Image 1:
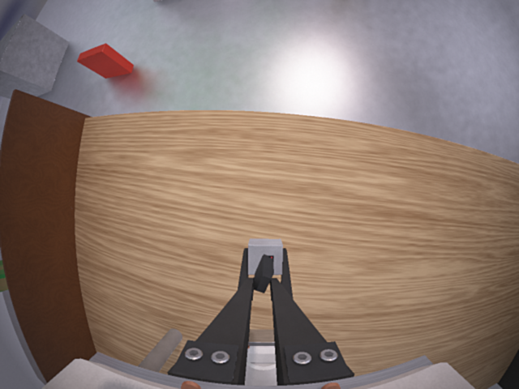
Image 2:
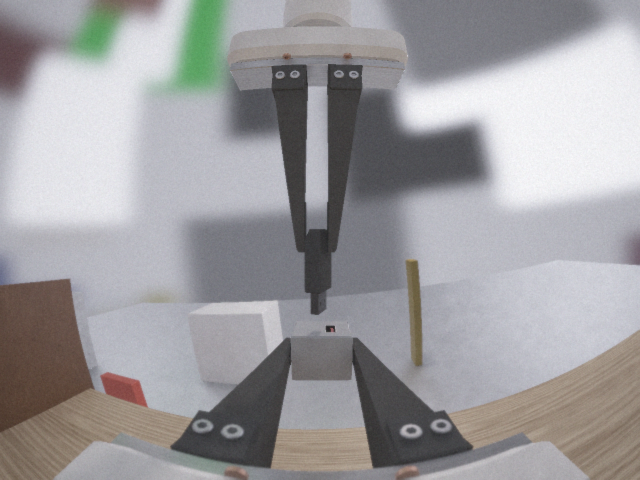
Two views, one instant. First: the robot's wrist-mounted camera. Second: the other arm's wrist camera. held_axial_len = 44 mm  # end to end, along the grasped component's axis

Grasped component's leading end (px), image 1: (263, 260)
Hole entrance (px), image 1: (270, 262)
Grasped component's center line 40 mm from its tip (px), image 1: (263, 282)
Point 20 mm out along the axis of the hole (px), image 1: (271, 270)
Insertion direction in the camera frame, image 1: [0.01, 0.02, 1.00]
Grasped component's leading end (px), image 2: (318, 311)
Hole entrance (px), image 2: (330, 329)
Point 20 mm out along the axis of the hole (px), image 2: (330, 292)
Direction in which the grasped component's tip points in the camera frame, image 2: [0.00, 1.00, -0.01]
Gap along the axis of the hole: 8.5 mm
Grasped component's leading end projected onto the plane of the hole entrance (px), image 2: (318, 326)
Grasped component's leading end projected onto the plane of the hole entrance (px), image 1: (263, 257)
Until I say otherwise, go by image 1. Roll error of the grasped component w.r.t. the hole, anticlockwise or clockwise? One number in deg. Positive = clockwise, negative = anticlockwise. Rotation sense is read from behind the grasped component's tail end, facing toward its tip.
21
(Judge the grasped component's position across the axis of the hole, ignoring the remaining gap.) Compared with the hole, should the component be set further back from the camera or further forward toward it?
Further back
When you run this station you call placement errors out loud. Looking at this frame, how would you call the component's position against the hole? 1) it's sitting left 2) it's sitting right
1
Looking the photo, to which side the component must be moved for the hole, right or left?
Right
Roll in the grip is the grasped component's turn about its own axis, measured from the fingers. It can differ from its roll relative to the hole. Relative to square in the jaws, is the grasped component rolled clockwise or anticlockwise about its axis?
Clockwise
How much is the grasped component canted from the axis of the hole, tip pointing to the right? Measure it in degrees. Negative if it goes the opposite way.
0
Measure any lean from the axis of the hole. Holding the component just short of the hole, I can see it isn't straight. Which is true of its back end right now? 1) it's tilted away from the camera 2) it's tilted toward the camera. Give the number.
1
